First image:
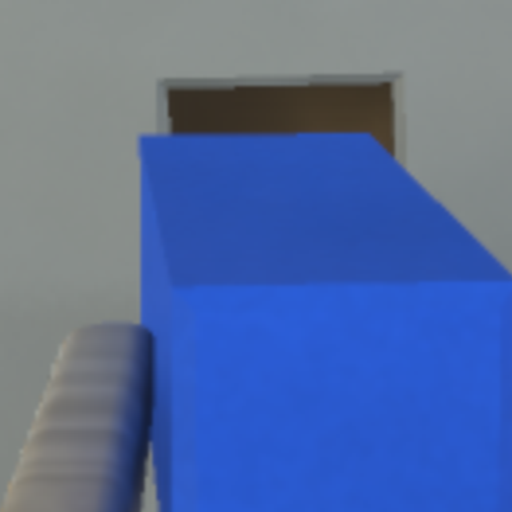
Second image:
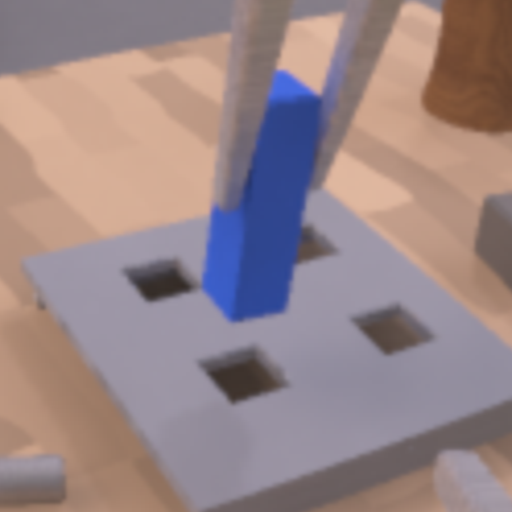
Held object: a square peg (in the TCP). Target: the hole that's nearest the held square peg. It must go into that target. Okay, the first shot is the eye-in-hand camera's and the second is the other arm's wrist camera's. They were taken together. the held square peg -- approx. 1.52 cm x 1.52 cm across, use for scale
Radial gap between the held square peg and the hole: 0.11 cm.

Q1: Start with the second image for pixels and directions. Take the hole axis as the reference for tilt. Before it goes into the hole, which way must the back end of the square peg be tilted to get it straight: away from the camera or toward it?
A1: The back end must be tilted 2° toward the camera.
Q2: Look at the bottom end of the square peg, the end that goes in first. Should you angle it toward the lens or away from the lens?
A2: away
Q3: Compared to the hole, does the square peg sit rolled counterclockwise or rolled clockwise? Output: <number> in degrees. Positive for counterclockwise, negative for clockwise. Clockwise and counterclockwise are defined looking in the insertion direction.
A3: -1
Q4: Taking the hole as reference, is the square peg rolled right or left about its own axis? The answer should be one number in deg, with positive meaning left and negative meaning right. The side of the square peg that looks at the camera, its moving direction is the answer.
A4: 1
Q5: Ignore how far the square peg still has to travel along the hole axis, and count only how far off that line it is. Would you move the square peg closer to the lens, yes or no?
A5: No
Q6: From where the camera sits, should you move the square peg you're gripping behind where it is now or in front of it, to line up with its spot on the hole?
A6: Behind
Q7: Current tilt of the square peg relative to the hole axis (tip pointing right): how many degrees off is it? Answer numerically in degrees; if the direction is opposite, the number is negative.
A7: -3
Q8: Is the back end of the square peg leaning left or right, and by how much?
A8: Right, 3°
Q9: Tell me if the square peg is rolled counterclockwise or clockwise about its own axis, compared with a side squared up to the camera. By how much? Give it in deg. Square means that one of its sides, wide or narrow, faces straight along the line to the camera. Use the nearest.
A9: Counterclockwise, 34 degrees
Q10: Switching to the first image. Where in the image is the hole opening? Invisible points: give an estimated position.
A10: (283, 199)
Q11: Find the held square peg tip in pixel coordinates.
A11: (253, 245)
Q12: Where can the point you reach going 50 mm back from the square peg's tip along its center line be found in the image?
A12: (331, 423)
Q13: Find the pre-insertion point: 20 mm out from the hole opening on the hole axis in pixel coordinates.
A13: (288, 241)
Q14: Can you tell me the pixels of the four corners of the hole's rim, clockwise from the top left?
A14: (166, 89), (394, 83), (398, 308), (172, 315)
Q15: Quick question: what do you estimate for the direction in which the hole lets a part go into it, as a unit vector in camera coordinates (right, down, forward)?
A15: [-0.03, -0.07, 1.00]
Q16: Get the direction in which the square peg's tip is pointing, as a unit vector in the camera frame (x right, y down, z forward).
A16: [-0.10, -0.08, 0.99]
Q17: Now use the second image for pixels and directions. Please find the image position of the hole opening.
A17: (245, 372)
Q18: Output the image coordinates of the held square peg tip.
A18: (243, 303)
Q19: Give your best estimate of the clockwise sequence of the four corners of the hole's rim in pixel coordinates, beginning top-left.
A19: (199, 361), (257, 344), (292, 383), (232, 401)
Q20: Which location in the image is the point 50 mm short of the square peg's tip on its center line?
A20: (271, 113)
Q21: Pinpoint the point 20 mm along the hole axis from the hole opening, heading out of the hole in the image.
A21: (251, 307)
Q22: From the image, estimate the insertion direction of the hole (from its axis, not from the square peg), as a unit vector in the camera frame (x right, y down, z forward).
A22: [0.01, 0.81, 0.59]
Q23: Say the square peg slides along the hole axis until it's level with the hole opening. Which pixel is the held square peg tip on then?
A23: (236, 374)
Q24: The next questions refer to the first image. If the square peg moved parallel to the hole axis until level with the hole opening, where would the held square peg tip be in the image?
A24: (251, 199)
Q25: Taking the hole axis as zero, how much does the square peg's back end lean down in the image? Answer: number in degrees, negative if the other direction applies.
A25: 0
